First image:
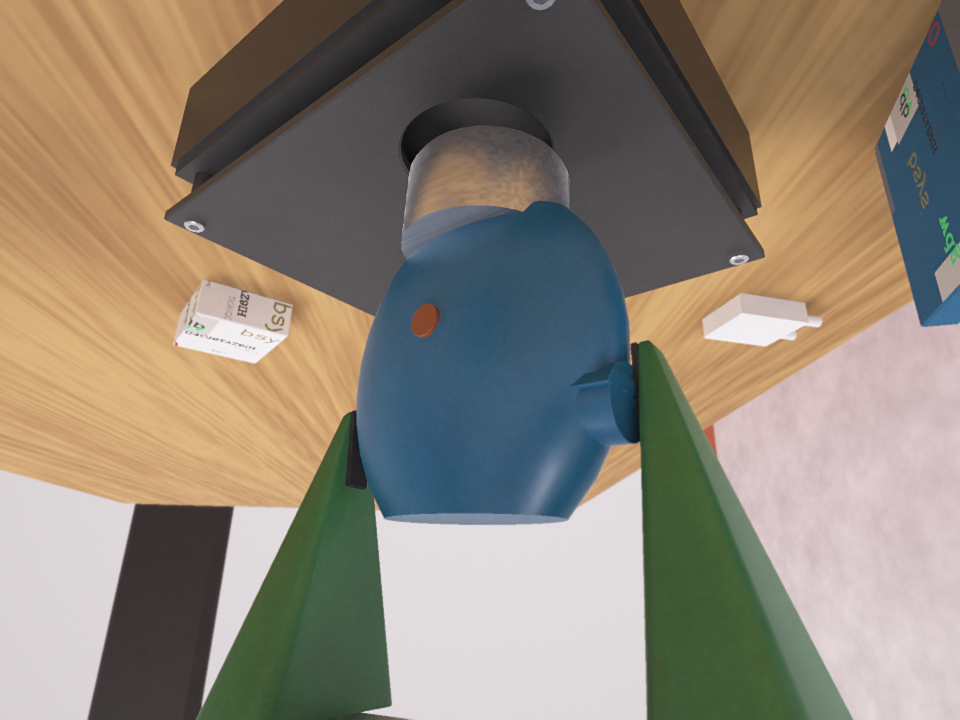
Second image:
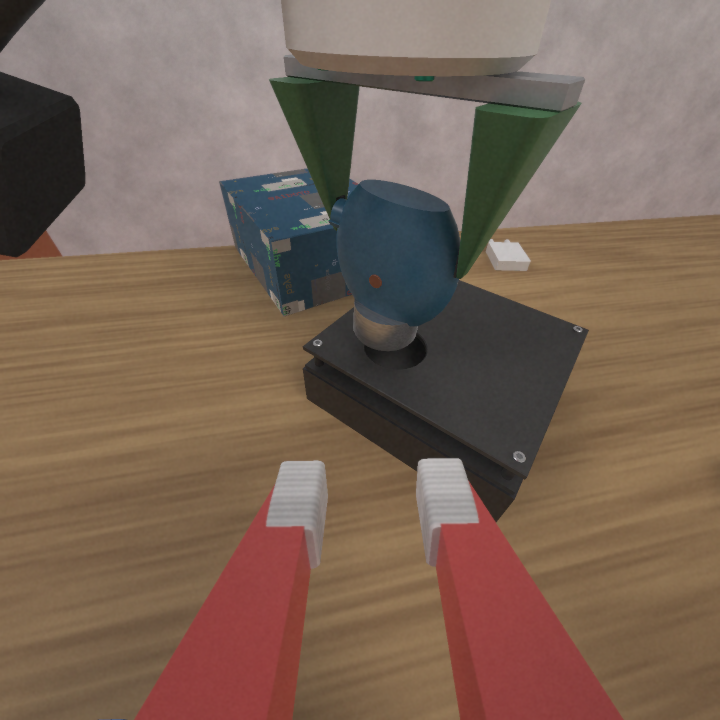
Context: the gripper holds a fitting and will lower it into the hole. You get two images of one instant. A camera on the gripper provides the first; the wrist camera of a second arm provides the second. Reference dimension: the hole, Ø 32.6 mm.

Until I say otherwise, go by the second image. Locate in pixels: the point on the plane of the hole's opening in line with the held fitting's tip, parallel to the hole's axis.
(383, 344)
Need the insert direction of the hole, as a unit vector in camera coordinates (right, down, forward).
[-0.04, 0.71, 0.70]
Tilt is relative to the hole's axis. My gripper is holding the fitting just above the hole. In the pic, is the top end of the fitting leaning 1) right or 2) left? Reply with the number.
1
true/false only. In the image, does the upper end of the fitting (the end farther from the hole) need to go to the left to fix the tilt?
true
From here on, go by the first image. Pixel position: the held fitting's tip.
(489, 178)
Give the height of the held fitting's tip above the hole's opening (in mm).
9.9 mm
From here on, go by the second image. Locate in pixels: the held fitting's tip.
(384, 329)
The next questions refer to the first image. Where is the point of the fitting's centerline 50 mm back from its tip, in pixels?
(474, 420)
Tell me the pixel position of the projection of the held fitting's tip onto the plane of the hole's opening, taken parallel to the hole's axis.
(490, 139)
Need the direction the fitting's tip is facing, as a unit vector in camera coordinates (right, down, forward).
[0.06, -0.94, 0.34]
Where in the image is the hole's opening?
(476, 157)
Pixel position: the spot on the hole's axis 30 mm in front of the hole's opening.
(473, 280)
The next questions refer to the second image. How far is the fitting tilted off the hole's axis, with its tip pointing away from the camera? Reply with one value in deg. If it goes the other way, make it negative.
1
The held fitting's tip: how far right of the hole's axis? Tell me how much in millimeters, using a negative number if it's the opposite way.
-6.4
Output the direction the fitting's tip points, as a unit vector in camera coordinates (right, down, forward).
[-0.07, 0.69, 0.72]
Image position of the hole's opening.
(395, 345)
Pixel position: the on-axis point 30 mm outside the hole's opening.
(401, 298)
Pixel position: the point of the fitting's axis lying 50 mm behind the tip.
(397, 237)
